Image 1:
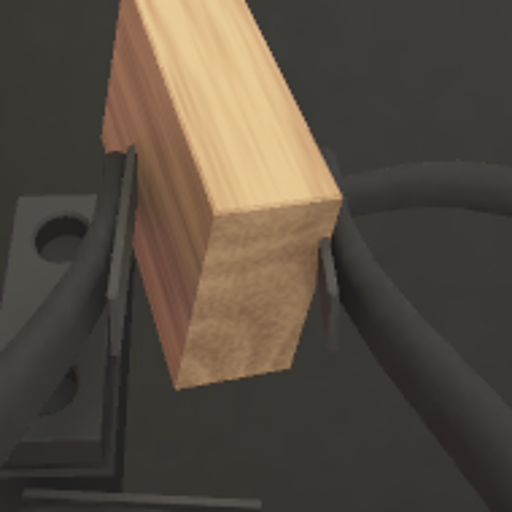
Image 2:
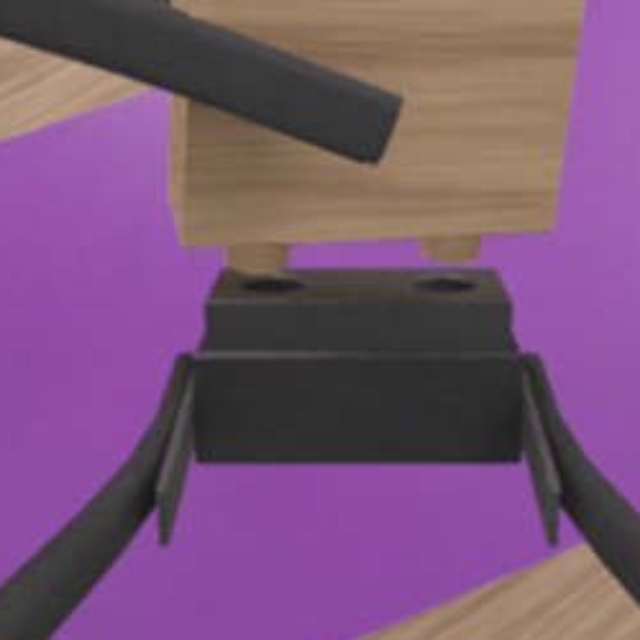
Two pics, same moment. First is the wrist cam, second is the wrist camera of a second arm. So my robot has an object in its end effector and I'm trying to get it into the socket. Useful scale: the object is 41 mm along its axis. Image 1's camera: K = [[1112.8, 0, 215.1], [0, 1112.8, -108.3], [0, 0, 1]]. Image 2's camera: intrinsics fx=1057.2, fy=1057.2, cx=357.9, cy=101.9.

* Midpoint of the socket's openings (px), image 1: [54, 304]
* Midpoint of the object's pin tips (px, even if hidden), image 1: [180, 270]
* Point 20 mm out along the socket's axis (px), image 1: [40, 227]
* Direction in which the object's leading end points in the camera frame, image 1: [-0.16, 0.83, 0.53]
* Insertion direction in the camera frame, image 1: [0.02, 0.80, 0.60]
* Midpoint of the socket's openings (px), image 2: [358, 282]
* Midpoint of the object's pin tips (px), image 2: [354, 258]
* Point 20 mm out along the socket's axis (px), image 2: [358, 150]
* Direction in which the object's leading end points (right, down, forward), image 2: [-0.07, 0.96, 0.29]
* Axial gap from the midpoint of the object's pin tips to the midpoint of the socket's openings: 9.3 mm
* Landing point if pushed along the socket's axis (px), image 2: [354, 327]
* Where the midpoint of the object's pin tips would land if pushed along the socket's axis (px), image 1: [182, 304]
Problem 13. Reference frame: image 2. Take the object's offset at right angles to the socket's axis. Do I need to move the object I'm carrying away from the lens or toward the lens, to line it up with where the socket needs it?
I need to move it away from the lens.
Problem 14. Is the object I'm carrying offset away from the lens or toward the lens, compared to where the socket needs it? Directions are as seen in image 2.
It's offset toward the lens.
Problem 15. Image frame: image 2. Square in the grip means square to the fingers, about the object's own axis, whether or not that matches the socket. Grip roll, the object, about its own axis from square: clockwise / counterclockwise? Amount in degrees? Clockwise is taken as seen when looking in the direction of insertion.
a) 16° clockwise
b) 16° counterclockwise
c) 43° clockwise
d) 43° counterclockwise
b
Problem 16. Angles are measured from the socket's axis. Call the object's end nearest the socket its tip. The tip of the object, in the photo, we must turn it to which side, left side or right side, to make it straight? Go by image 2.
right
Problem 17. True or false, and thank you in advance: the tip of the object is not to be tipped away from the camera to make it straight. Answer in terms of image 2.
True
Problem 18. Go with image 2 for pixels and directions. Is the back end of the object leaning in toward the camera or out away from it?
toward
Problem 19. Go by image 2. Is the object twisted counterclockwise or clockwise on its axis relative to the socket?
Counterclockwise
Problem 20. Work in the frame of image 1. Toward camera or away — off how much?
3.7 mm toward the camera.
